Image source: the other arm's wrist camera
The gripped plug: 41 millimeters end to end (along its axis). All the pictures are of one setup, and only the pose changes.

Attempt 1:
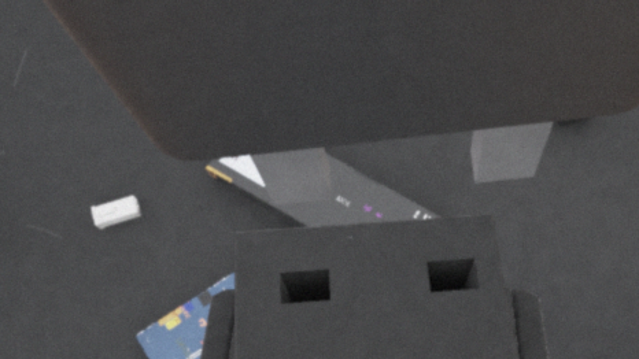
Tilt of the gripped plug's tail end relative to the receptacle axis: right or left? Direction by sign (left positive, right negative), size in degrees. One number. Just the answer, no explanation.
4

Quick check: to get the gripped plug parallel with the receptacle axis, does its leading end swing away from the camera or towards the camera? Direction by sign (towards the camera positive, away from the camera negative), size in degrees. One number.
2
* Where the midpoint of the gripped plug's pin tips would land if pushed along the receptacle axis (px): [397, 264]

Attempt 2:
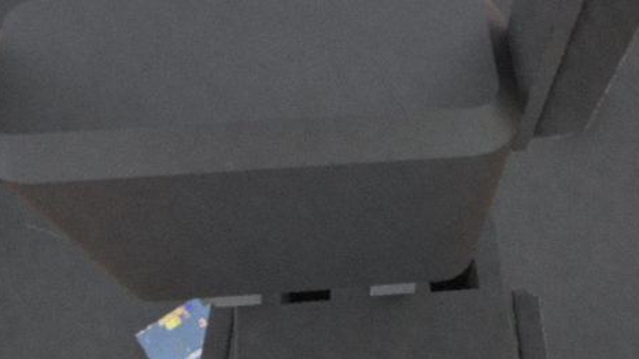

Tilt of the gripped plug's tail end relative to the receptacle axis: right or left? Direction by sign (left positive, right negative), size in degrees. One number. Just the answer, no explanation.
0

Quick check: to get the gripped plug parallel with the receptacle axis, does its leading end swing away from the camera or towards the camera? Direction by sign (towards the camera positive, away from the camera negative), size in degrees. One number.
0

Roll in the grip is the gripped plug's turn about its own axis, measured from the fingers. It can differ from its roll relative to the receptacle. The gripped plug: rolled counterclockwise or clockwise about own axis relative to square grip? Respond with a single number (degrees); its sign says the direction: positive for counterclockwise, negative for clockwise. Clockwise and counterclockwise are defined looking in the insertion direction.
0
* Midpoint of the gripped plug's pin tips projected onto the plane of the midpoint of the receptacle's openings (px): [316, 290]

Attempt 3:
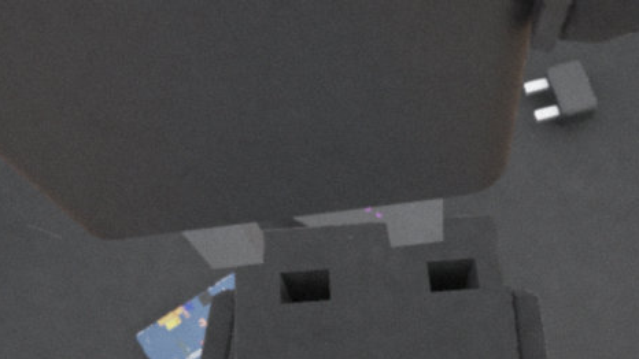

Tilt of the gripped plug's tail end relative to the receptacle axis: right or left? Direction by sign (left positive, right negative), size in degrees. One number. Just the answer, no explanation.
6

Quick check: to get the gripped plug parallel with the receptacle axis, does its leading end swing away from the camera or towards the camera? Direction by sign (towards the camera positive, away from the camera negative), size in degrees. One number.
-3
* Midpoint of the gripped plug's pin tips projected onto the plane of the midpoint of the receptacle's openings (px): [336, 286]

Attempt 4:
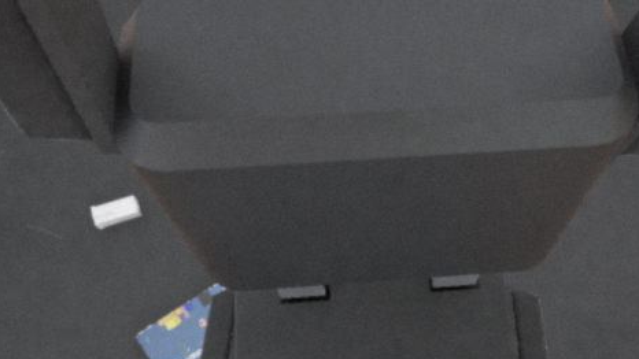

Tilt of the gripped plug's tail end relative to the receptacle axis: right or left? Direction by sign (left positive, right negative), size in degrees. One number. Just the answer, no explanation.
-1

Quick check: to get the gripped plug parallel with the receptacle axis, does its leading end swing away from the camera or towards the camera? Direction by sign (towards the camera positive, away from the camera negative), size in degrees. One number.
0

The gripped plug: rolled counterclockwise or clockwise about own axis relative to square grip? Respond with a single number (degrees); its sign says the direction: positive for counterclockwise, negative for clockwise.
-2
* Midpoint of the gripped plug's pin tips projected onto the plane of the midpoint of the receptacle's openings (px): [377, 281]

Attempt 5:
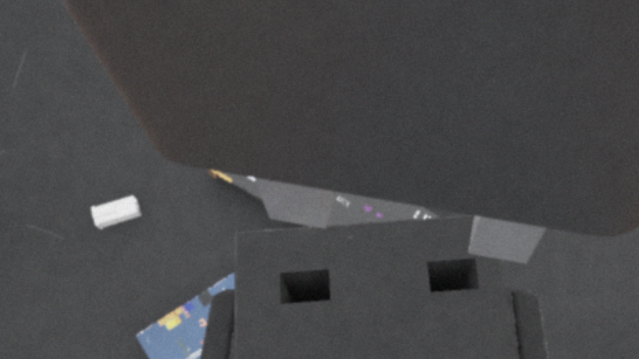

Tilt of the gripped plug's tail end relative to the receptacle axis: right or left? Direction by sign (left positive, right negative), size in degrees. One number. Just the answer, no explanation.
0

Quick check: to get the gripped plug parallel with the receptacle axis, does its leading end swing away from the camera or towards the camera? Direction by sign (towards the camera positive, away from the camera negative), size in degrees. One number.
0
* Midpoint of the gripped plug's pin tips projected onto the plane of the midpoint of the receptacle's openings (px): [396, 296]

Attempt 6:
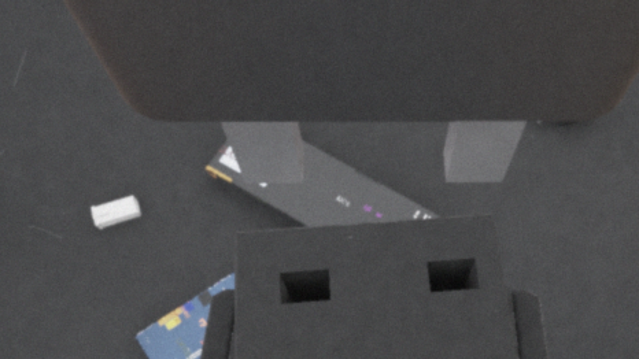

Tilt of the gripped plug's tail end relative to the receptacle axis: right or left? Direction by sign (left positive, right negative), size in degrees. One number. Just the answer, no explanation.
-1

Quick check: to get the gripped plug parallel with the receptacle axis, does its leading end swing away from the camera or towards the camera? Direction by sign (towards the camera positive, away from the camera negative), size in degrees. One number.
1
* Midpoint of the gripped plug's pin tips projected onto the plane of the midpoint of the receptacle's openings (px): [377, 256]

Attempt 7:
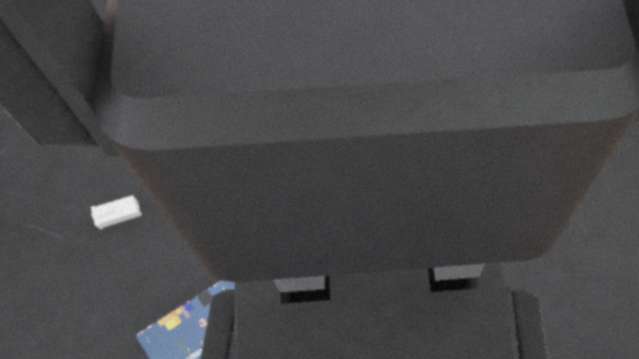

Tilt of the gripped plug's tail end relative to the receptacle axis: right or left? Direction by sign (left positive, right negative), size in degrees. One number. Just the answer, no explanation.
0

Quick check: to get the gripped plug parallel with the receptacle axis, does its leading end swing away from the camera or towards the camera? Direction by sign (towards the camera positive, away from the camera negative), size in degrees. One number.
0

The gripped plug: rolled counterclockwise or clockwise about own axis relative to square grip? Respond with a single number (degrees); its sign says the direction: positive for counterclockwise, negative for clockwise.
0
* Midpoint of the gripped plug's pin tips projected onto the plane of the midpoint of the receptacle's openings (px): [379, 280]

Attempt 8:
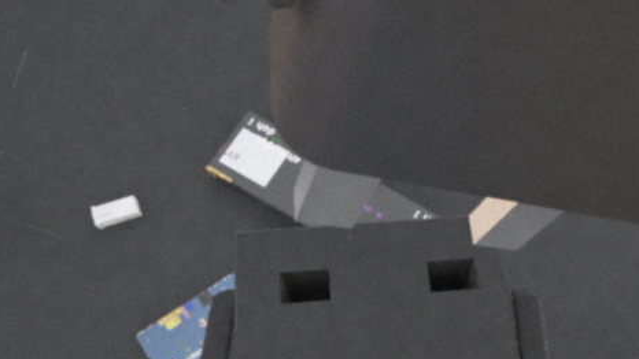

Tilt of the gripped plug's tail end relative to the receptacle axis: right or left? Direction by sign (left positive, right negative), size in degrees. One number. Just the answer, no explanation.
-21

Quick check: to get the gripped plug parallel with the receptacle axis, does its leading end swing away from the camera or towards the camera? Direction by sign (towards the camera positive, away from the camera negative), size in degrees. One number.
-3
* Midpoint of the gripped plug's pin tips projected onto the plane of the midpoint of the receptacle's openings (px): [406, 281]
